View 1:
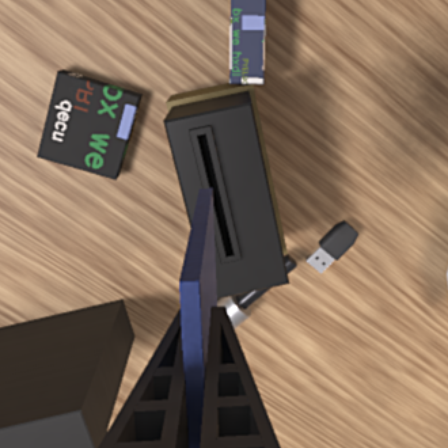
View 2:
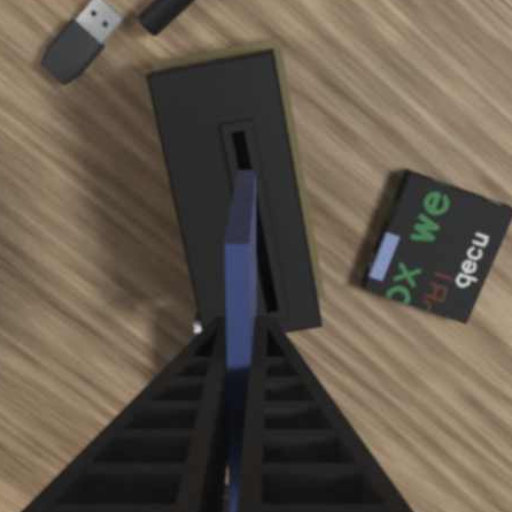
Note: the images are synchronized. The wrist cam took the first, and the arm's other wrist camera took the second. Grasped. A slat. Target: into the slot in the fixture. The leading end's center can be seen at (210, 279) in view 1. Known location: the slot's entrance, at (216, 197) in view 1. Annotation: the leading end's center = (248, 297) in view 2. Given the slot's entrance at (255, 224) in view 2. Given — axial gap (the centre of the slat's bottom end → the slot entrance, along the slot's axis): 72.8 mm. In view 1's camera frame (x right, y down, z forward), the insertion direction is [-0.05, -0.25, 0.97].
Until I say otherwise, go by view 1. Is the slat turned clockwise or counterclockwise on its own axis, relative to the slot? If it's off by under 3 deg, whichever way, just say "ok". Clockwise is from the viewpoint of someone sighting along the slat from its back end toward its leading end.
clockwise

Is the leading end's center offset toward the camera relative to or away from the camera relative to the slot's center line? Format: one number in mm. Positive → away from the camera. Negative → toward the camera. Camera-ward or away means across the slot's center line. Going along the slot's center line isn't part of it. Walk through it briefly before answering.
View 1: leading end at (210, 279), slot at (216, 197)
View 2: leading end at (248, 297), slot at (255, 224)
Let g be the gap along the axis, d the offset away from view 1's camera, and s the offset to the right in view 1
s ≈ -0.1 mm
In view 1 it looks 24.4 mm out along the axis: 0.34 g + 0.94 d = 24.4
In view 2 it looks 16.1 mm out along the axis: 0.22 g - 0.98 d = 16.1
Solving: g = 72.3 mm, d = -0.2 mm
Answer: -0.2

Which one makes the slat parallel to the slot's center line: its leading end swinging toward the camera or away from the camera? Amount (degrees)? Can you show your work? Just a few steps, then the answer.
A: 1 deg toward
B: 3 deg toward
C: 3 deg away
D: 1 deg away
If it were straight, the slat would be seen about 28° from end-on
It's seen about 27° from end-on
Its back end leans 28 - 27 = 1° toward the camera, so its leading end points away from the camera
Answer: A
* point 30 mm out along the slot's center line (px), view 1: (214, 224)
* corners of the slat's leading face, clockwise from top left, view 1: (199, 188), (212, 187), (219, 364), (207, 364)
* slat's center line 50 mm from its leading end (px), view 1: (199, 393)
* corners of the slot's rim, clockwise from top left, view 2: (230, 132), (244, 130), (279, 311), (266, 313)
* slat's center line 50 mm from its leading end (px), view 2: (240, 398)
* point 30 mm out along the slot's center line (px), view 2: (253, 248)
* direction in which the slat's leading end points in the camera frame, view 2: [-0.01, -0.29, 0.96]
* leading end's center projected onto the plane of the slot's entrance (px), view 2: (255, 224)
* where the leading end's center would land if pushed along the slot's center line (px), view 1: (216, 197)

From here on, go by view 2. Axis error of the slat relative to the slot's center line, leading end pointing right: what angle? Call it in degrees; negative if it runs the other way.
0
